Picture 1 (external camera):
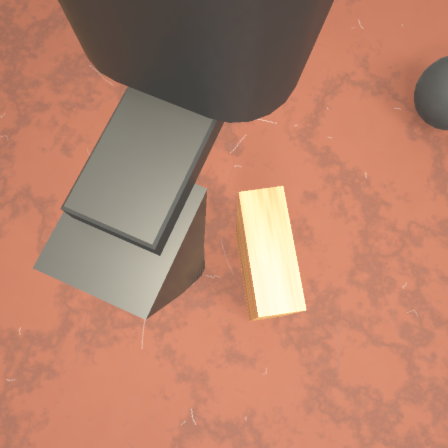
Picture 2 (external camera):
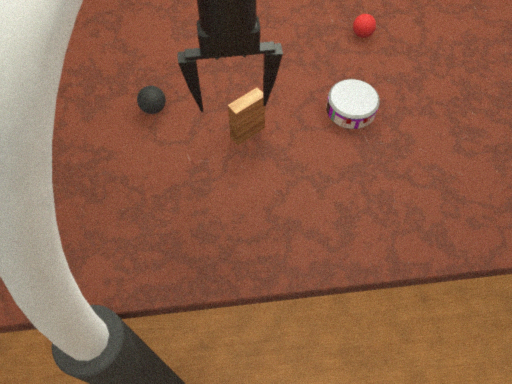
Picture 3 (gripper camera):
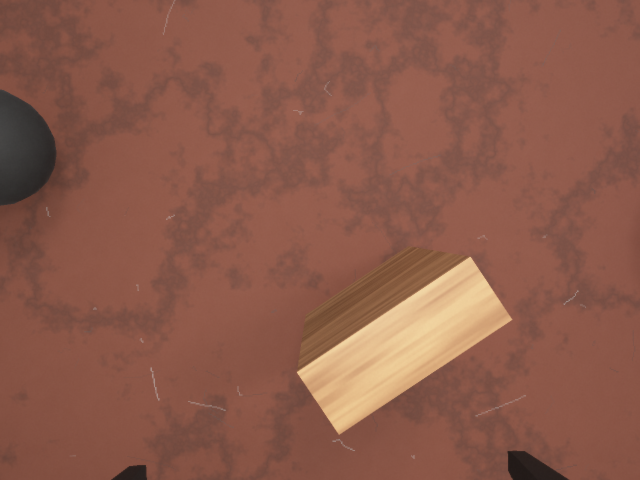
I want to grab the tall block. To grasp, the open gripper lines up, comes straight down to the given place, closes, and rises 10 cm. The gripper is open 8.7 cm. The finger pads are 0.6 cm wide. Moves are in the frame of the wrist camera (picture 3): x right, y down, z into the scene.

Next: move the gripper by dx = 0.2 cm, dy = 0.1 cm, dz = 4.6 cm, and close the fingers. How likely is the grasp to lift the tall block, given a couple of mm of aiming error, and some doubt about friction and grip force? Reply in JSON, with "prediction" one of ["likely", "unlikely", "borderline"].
{"prediction": "unlikely"}

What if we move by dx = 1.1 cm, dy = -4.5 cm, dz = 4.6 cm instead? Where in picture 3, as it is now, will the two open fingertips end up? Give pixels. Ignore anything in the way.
(231, 273) and (483, 264)

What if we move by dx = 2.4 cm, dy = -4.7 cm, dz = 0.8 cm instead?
(252, 277) and (589, 264)

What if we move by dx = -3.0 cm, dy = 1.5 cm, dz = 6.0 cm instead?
(131, 428) and (360, 419)
